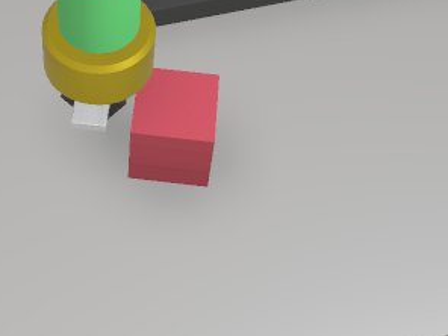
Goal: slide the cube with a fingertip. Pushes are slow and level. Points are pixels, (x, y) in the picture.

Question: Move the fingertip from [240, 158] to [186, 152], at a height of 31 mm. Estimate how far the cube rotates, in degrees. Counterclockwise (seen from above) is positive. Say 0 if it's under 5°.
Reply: -20
